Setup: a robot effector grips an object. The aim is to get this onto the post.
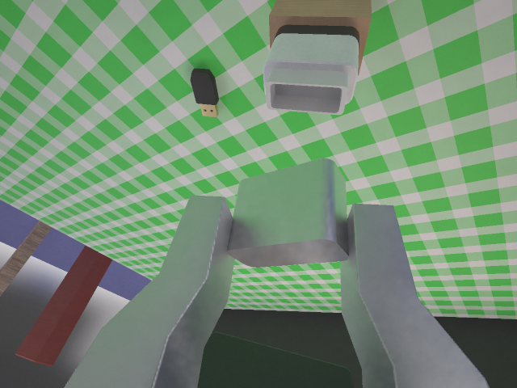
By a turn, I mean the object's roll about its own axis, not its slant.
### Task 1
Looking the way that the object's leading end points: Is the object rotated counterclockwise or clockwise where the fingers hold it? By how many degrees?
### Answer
Counterclockwise, 26.2 deg
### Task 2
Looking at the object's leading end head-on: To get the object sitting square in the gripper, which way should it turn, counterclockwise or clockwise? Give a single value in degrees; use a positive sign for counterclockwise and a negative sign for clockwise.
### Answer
26.2
